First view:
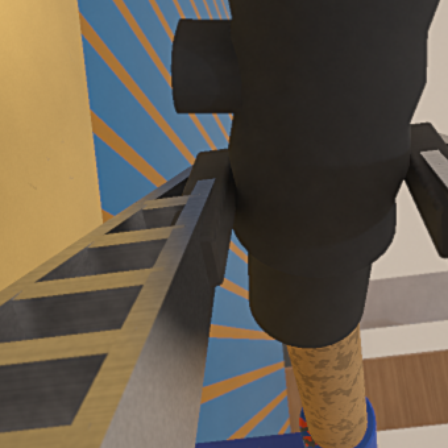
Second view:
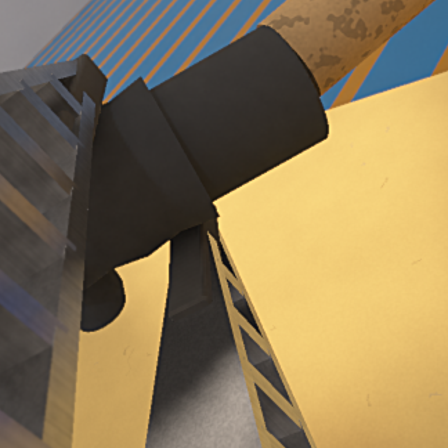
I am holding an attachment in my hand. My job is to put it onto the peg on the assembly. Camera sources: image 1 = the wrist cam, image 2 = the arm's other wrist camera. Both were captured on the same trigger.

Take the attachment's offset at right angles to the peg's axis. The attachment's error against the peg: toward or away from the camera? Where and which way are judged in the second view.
Toward
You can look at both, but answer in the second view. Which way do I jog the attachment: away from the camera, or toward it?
away
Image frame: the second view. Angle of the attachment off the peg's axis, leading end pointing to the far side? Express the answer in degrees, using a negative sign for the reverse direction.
-1
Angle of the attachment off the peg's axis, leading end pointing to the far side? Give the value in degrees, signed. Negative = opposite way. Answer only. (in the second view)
-1
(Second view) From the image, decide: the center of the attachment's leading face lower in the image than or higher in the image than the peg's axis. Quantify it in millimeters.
Lower, 3.5 mm
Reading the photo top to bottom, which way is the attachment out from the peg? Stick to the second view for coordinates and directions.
Toward the bottom
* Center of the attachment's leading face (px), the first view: [306, 298]
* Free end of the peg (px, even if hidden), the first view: [314, 284]
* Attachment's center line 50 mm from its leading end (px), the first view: [324, 73]
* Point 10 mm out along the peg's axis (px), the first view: [309, 254]
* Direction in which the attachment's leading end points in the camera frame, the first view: [-0.04, 0.81, 0.59]
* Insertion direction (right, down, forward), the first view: [0.13, 0.74, 0.66]
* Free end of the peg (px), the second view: [287, 61]
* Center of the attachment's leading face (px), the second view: [294, 82]
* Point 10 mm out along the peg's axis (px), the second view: [244, 98]
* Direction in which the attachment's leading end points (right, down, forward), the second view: [0.87, -0.49, -0.06]
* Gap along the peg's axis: 2.2 mm
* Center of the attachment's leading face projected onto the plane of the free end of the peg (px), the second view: [304, 73]
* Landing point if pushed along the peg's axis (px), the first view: [307, 304]
